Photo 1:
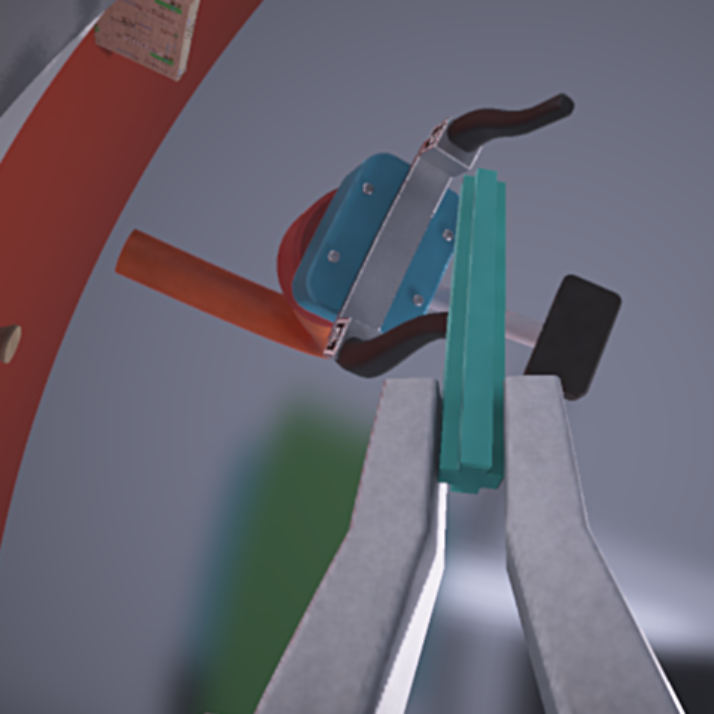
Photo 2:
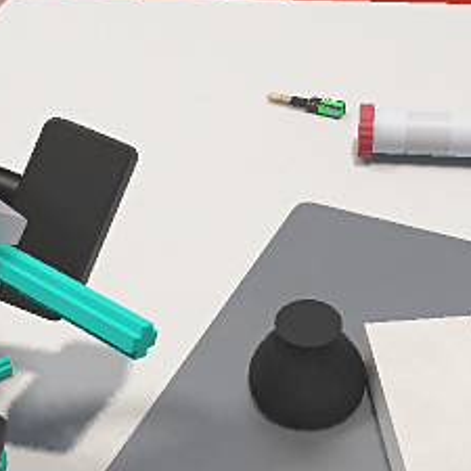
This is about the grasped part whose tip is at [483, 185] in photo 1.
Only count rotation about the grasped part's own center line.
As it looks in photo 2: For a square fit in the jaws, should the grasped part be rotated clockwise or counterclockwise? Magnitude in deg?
Clockwise, 15°

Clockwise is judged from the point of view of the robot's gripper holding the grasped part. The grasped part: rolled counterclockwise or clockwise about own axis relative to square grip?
Clockwise

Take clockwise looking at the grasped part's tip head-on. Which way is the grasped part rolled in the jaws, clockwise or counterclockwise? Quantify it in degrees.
Counterclockwise, 15°

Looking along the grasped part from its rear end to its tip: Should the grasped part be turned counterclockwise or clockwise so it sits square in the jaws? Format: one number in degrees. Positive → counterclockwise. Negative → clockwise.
15

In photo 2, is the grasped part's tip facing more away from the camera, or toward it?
Toward
